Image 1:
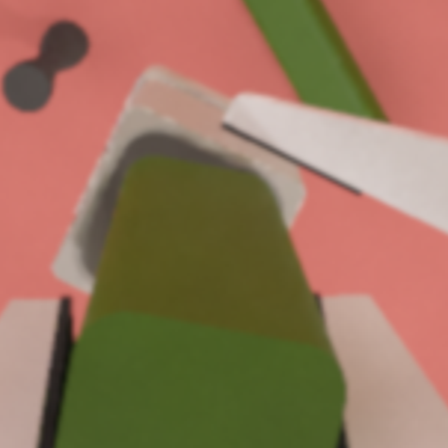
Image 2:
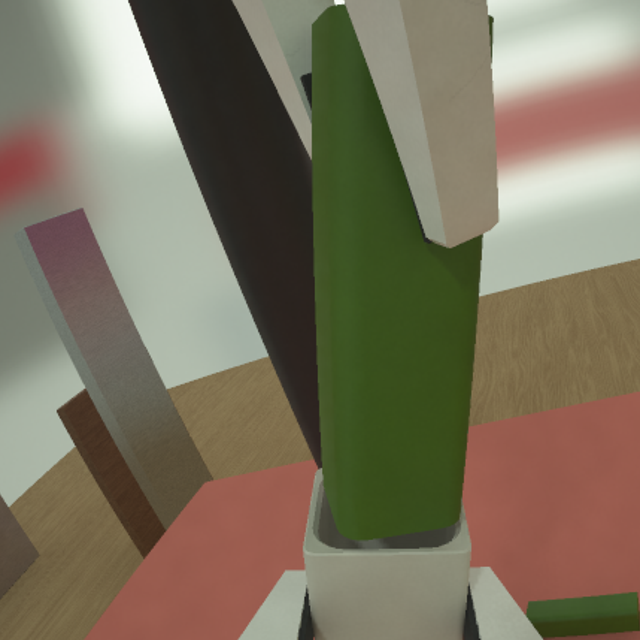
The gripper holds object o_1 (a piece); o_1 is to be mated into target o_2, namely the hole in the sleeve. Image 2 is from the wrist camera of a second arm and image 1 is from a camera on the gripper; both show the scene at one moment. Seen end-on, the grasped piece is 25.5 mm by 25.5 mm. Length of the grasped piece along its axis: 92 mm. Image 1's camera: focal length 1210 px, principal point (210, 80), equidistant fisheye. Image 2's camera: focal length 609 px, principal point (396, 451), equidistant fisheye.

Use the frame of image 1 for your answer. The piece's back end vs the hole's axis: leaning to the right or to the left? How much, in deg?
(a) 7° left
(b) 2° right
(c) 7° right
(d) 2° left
b

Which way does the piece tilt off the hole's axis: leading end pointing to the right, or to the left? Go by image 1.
Left

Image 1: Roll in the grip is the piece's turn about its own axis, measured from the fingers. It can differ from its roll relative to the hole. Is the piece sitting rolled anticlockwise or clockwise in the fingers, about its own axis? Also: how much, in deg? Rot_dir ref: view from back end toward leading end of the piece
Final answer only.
12° clockwise

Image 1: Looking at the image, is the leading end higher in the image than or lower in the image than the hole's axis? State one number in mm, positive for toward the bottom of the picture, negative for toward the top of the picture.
0

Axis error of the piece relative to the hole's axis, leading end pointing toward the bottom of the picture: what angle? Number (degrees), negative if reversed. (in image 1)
0

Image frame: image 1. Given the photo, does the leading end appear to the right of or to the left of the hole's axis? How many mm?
2 mm right

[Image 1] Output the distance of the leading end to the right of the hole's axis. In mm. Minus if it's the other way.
+2

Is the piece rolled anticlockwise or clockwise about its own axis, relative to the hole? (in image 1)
Anticlockwise
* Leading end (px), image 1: (190, 238)
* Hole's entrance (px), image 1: (177, 231)
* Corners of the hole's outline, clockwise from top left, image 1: (136, 119), (291, 192), (216, 339), (65, 268)
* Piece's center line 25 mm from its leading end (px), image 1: (191, 276)
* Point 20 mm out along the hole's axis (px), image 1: (171, 260)
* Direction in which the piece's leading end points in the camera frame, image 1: [-0.02, -0.09, 1.00]
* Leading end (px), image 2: (389, 497)
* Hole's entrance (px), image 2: (386, 504)
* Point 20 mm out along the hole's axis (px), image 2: (385, 421)
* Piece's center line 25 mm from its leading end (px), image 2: (391, 388)
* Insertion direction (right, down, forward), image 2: [0.00, 0.87, 0.49]
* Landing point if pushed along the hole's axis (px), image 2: (389, 510)
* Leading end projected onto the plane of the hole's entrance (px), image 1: (191, 234)
